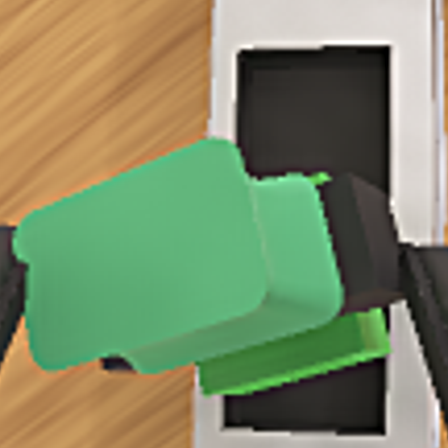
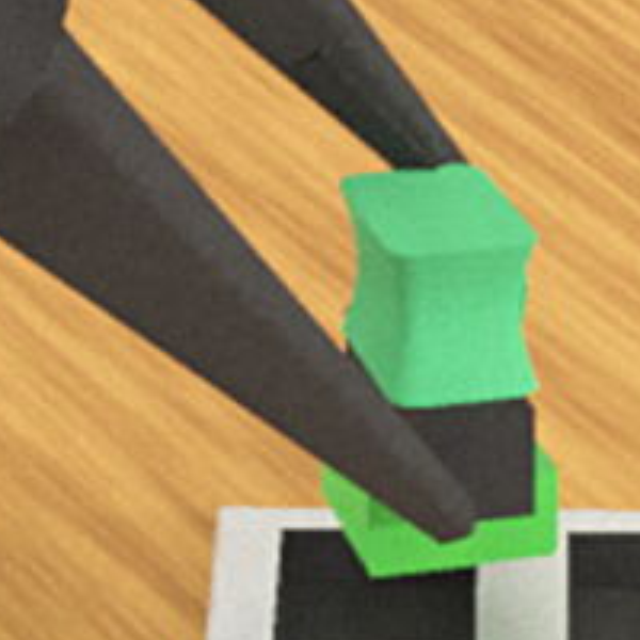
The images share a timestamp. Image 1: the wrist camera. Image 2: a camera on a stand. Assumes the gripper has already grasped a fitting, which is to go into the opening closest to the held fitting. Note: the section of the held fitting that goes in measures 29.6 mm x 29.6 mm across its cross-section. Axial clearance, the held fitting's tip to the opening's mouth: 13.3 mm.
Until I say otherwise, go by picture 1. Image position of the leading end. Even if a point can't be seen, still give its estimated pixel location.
x=297, y=294

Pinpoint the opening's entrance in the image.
x=305, y=351

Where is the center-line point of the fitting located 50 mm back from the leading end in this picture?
x=138, y=261

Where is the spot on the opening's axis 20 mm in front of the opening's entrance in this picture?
x=288, y=347

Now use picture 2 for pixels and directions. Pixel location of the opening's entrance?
x=376, y=593

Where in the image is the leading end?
x=438, y=529

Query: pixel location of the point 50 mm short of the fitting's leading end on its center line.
x=436, y=223

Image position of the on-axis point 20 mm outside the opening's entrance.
x=374, y=494

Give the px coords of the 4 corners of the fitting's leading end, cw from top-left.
x=327, y=503, x=501, y=483, x=552, y=555, x=372, y=576

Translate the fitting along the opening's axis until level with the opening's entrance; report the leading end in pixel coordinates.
x=439, y=595

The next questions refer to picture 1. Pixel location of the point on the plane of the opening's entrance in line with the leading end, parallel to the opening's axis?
x=308, y=300

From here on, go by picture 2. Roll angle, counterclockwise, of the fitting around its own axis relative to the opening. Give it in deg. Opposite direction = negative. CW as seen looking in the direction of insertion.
+16.3

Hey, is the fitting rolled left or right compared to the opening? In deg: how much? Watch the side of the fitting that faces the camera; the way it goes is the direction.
right, 16.3°

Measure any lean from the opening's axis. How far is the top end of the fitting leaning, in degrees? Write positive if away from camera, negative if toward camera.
+15.4°

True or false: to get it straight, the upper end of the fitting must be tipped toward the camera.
True

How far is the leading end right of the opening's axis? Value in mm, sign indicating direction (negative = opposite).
+9.7

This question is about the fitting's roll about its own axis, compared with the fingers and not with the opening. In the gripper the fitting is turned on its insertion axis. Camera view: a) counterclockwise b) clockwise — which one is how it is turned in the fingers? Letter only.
a

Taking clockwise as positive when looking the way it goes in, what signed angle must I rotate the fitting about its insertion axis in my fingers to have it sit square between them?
16.5°
